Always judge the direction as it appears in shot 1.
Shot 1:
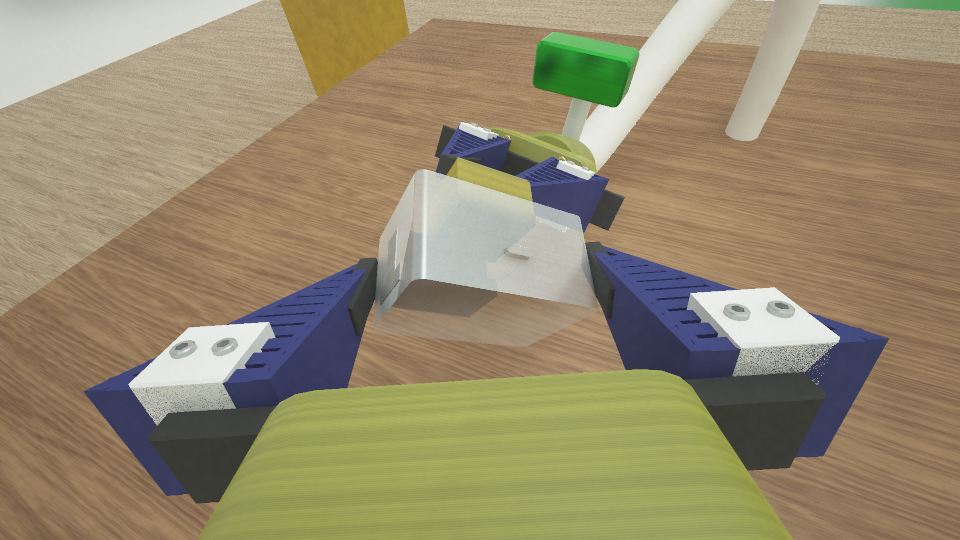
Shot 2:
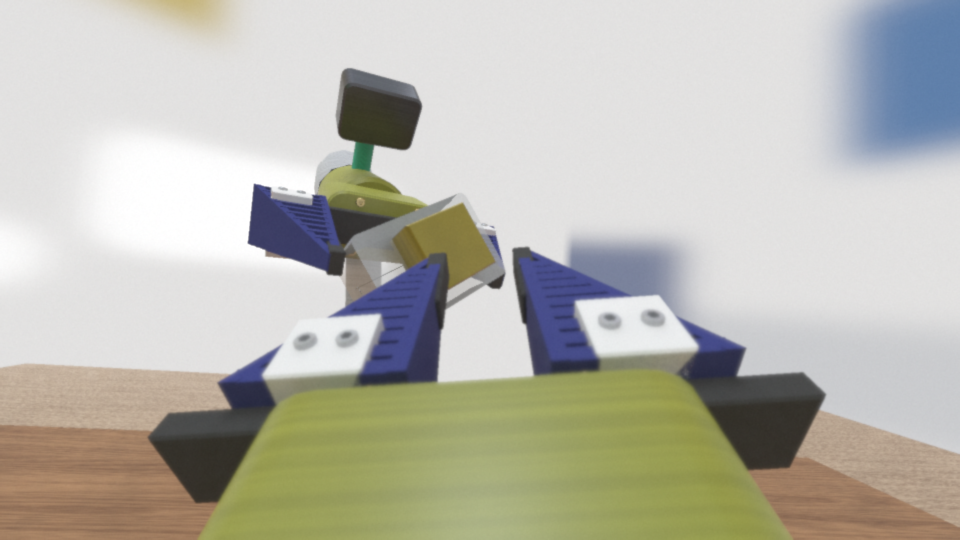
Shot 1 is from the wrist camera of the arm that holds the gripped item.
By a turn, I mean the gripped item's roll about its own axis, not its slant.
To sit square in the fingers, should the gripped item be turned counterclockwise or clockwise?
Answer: counterclockwise
